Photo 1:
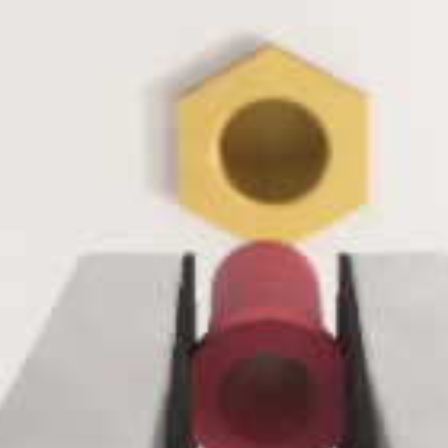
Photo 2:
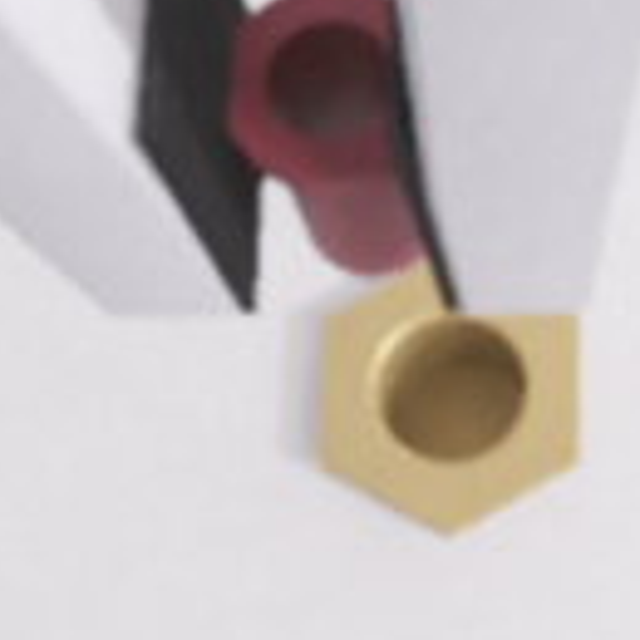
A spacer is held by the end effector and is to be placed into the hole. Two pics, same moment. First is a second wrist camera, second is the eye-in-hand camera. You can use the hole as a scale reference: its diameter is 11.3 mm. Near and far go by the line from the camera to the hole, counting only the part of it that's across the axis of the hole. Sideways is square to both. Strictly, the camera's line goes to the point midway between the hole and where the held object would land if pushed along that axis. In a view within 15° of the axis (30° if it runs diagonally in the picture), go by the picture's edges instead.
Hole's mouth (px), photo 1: (272, 153)
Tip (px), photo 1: (265, 291)
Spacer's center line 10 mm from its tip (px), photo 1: (266, 343)
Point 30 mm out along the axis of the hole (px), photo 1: (277, 260)
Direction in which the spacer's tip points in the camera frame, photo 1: [0.01, -0.25, 0.97]
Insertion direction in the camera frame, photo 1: [0.01, -0.25, 0.97]
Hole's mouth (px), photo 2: (450, 386)
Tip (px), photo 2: (374, 209)
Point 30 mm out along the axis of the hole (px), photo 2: (404, 248)
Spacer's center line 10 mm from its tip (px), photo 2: (352, 145)
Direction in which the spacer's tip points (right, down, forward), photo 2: [-0.01, 0.37, 0.93]
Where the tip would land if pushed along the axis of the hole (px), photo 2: (436, 387)
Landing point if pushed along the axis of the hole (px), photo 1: (262, 153)
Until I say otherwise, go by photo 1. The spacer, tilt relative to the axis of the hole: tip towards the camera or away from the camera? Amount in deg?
0°
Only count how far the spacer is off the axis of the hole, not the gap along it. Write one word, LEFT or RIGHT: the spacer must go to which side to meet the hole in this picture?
RIGHT
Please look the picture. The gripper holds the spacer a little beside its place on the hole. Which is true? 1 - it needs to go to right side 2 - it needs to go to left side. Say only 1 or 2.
1
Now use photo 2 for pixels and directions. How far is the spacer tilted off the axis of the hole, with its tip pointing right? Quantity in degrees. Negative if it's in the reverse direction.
0
